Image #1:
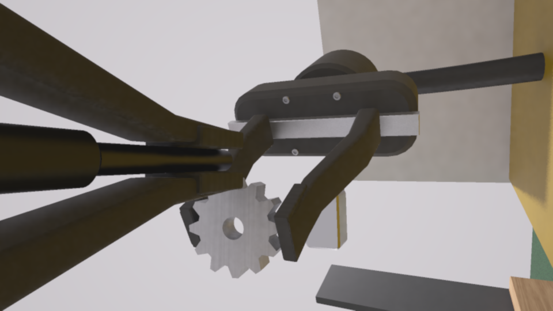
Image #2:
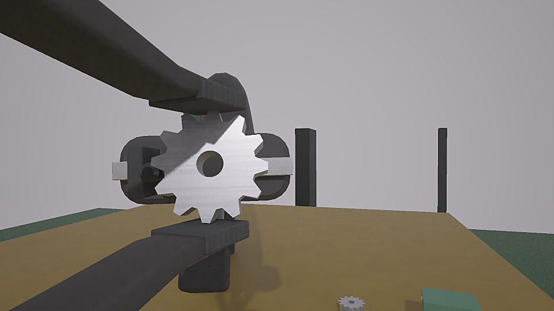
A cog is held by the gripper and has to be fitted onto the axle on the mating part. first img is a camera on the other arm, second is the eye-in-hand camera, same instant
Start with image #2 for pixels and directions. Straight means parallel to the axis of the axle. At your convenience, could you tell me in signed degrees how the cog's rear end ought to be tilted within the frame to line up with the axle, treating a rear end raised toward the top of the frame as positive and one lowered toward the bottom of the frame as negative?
-7.9°
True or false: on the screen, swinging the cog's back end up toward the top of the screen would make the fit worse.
True
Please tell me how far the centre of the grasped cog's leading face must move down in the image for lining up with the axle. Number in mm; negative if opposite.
1.7
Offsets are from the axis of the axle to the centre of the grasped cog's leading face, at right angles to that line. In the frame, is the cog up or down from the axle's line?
It's up from the line in the frame.
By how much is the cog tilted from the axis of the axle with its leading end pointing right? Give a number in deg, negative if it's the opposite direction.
0.0
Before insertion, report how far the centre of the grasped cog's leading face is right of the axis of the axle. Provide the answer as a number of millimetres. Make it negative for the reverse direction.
25.4
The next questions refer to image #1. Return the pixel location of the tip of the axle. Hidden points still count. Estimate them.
[226, 160]
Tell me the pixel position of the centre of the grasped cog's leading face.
[232, 228]
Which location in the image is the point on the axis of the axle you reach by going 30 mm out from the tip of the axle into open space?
[263, 160]
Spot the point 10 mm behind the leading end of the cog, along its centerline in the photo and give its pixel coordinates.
[243, 223]
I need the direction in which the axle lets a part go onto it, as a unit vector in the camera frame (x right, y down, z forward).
[-0.41, -0.02, -0.91]
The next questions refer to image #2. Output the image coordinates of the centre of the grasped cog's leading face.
[214, 168]
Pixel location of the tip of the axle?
[147, 172]
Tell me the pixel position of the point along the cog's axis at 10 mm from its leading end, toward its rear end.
[210, 164]
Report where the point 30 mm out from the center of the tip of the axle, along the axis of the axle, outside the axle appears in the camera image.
[108, 175]
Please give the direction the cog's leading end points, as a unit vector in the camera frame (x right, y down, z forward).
[-0.04, 0.17, 0.99]
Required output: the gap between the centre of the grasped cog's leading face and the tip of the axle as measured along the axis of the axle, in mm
6.6 mm
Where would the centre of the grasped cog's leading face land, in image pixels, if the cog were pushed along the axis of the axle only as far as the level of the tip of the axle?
[217, 167]
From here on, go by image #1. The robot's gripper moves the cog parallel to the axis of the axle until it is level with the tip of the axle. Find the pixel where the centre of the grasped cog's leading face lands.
[222, 231]
